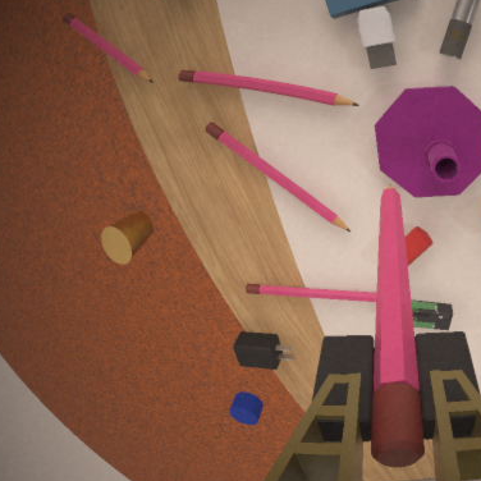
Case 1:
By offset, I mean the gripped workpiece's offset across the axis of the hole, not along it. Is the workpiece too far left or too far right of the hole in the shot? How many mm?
Left, 30.6 mm
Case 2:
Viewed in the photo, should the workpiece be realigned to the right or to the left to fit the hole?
Right
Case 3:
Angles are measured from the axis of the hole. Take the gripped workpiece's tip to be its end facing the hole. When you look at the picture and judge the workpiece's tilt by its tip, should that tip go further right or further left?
The tip should go further right.
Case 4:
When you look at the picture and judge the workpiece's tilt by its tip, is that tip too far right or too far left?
The tip is too far left.
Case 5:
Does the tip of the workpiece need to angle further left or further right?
Further right
